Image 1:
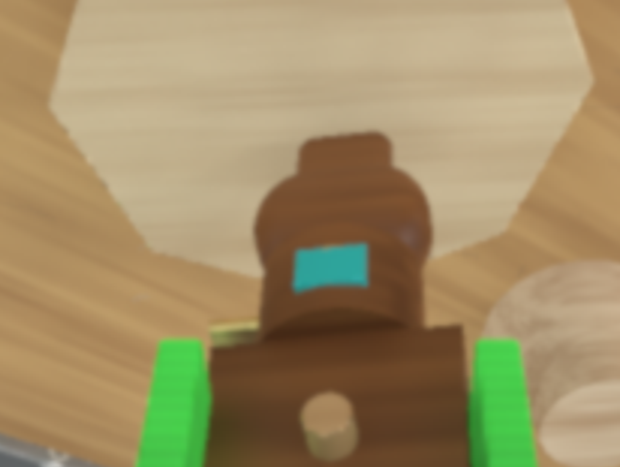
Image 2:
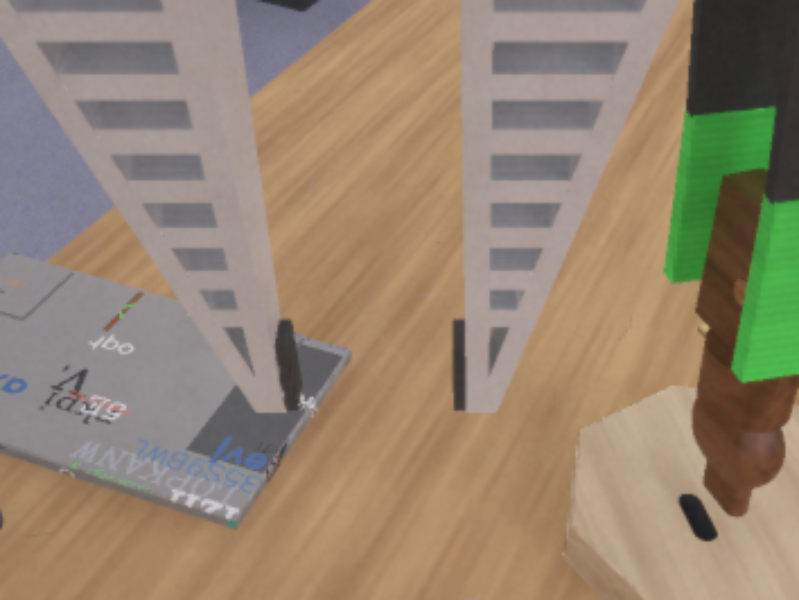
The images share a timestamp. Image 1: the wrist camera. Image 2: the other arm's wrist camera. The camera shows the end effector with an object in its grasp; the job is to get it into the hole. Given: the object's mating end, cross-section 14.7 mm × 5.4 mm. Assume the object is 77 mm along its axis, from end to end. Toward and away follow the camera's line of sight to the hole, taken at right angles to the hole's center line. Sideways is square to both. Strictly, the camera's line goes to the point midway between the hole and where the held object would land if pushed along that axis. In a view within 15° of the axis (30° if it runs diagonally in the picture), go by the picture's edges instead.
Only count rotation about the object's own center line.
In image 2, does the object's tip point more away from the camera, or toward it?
Away
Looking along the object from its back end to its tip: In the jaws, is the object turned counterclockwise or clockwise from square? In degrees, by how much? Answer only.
Counterclockwise, 8°
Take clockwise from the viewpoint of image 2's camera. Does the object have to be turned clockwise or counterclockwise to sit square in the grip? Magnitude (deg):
Clockwise, 8°
